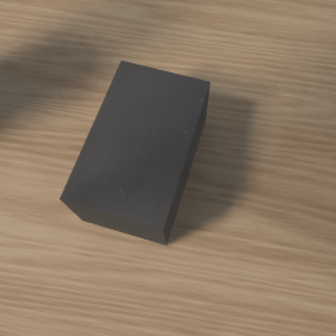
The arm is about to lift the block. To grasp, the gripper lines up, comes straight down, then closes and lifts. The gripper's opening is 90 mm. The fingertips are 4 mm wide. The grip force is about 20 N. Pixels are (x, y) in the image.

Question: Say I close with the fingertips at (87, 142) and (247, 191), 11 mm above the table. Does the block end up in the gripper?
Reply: Yes
